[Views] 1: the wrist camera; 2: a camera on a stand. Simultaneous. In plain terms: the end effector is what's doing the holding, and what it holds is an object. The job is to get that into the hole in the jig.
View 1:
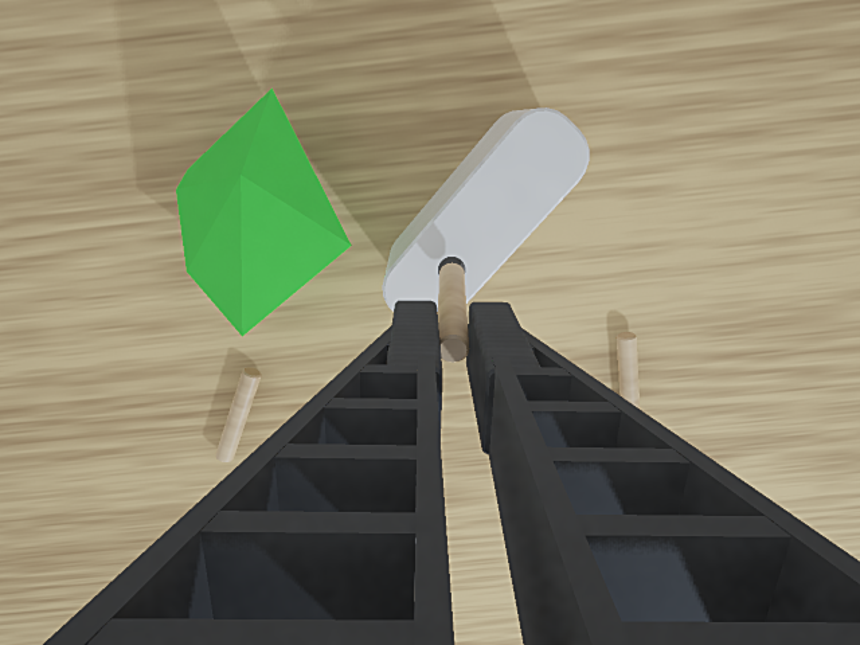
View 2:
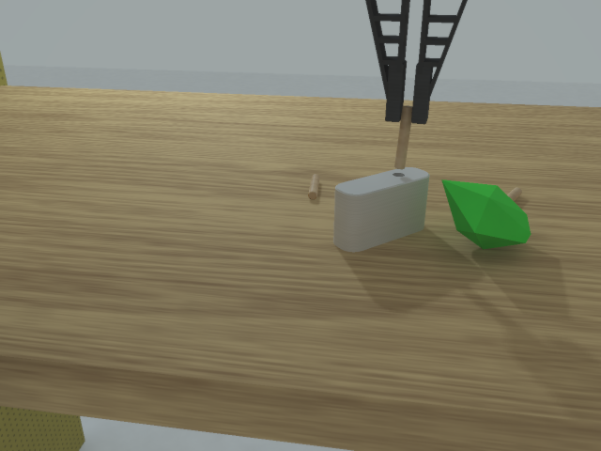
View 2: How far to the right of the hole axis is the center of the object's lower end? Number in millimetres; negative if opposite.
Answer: 0.2
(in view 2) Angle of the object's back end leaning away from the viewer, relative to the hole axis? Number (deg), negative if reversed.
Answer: 8
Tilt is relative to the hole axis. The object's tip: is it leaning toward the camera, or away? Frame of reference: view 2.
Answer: toward
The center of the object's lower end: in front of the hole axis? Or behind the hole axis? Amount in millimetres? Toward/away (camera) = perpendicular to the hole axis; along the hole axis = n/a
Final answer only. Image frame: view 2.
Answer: 0.0 mm
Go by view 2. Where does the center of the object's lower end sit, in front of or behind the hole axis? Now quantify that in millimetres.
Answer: 0.0 mm
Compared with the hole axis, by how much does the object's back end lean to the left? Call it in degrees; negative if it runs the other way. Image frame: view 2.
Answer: -3
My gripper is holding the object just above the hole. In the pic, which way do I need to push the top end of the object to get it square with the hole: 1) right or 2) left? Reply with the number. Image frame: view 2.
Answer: 2
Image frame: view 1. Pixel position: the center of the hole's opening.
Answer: [451, 270]
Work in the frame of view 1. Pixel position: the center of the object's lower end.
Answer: [451, 274]
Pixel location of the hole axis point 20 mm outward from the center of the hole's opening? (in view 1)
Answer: [456, 291]
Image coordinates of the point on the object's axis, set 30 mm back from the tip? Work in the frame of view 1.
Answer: [452, 329]
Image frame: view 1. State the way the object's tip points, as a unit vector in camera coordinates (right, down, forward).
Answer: [0.03, -0.48, 0.88]
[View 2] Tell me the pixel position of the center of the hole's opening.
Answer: [398, 174]
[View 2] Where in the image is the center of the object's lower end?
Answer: [399, 168]
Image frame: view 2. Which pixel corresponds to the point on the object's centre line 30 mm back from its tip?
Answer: [406, 120]
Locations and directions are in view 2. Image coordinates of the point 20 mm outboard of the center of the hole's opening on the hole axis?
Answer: [401, 144]
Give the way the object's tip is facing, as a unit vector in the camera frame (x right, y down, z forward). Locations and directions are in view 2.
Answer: [-0.08, 0.95, 0.30]
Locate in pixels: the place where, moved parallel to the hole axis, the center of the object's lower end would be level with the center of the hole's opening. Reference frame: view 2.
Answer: [398, 174]
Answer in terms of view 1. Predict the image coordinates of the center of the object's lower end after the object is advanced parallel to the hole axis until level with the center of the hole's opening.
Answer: [451, 269]
